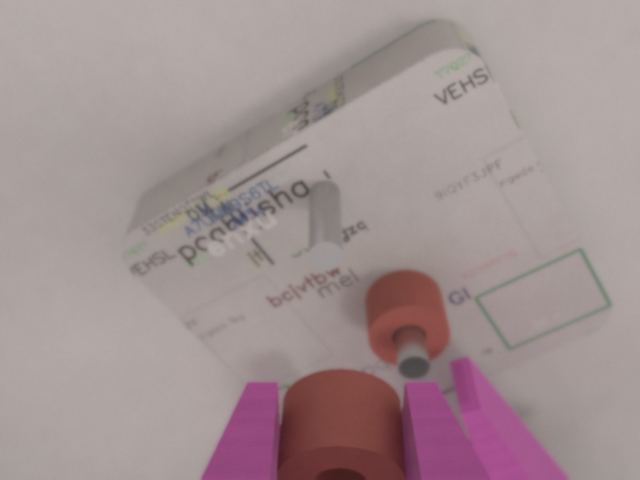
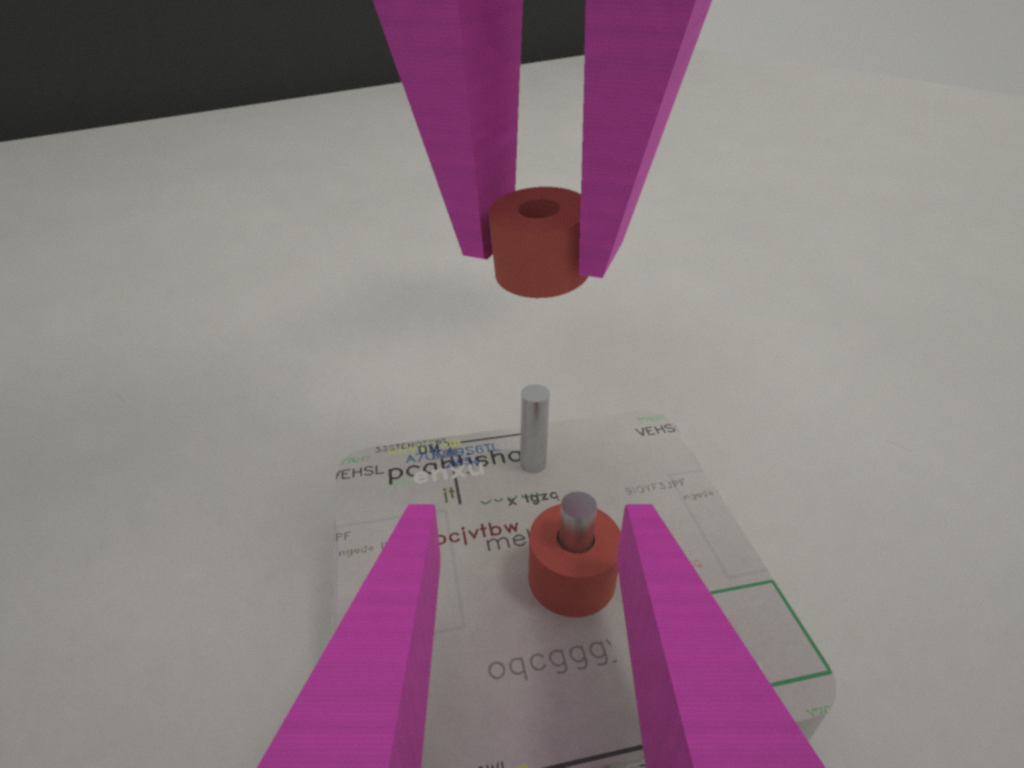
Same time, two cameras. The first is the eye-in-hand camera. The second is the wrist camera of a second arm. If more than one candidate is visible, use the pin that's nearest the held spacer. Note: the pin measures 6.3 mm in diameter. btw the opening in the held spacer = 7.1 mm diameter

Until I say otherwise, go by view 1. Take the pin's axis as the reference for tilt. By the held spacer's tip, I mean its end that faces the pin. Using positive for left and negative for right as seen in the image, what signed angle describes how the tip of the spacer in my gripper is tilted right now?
-3°
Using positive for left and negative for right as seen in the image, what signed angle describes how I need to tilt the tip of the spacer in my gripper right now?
3°
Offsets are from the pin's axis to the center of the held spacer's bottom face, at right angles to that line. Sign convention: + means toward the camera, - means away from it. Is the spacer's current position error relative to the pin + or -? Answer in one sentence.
The error is -.
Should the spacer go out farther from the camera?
No
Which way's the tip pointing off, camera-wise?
Toward the camera.
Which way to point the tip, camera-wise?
Away from the camera.
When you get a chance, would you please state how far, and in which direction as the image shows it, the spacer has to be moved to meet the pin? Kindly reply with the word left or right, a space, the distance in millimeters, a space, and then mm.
left 1.8 mm
